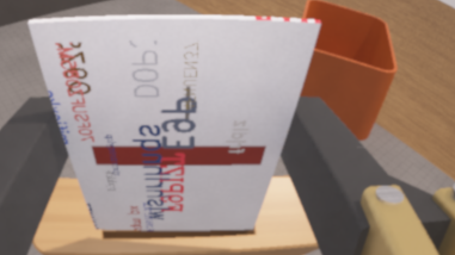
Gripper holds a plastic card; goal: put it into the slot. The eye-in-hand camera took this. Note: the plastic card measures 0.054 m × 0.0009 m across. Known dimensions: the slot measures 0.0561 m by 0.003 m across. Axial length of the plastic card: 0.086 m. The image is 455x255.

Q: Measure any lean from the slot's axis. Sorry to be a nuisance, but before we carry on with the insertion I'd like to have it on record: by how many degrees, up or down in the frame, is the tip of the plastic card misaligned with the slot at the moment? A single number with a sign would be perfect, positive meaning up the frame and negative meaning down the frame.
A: -13.2°
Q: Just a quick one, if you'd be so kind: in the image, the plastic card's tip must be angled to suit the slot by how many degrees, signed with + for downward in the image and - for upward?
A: -13.2°
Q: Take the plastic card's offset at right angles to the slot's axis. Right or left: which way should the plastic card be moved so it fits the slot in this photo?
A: right
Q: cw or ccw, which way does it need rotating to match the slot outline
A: ccw
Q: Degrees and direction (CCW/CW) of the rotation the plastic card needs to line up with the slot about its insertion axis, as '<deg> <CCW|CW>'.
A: 3.6 CCW
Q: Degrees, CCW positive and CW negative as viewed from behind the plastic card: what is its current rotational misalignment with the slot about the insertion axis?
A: -3.6°
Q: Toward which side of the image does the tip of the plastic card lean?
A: Right
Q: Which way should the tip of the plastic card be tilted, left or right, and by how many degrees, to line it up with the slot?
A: Left, 6.2 degrees
